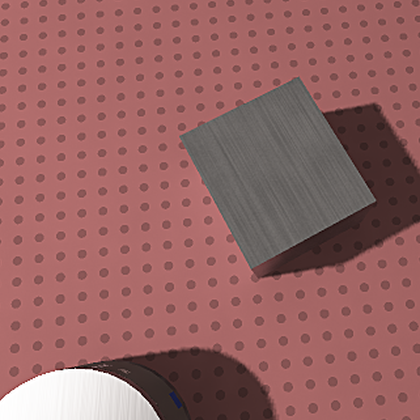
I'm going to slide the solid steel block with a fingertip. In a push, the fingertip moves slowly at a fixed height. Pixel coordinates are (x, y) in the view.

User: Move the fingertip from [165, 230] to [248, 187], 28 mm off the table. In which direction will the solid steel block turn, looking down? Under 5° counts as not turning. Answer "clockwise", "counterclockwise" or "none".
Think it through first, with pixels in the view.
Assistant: In the view, it goes mostly right.
The center of mass is at [277, 182]. Projected to the push's height, it's at [277, 175].
The push's line passes through the center of mass.
Pushing right, through the center of mass, slides it with almost no turn.
Answer: none
